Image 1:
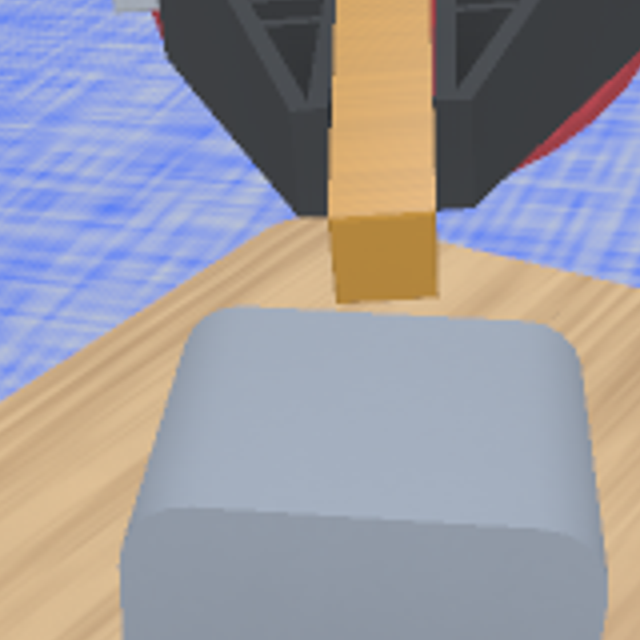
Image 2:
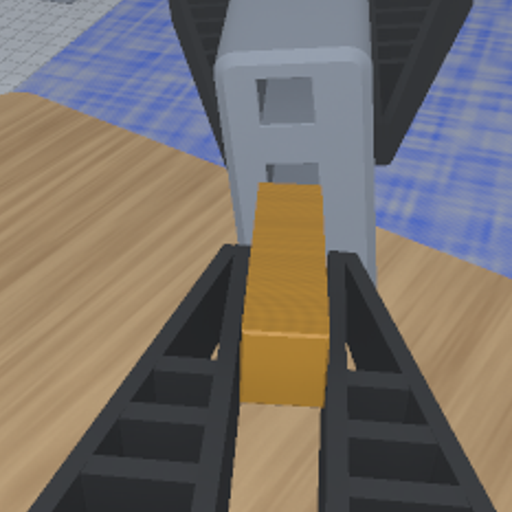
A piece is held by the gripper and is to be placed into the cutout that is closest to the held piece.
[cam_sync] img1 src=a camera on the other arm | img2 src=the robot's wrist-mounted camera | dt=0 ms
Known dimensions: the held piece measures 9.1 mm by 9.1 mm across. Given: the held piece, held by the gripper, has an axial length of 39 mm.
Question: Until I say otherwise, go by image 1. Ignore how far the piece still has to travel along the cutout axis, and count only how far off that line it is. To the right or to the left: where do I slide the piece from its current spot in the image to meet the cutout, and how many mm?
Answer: To the right, 2.0 mm
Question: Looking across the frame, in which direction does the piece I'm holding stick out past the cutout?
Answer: To the left.
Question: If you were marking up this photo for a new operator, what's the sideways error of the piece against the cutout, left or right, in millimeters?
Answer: Left, 2.0 mm
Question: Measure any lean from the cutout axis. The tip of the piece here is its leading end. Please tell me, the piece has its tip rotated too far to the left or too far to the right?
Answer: Too far to the right.
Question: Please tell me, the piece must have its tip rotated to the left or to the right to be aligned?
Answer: To the left.
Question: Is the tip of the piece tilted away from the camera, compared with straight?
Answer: Yes
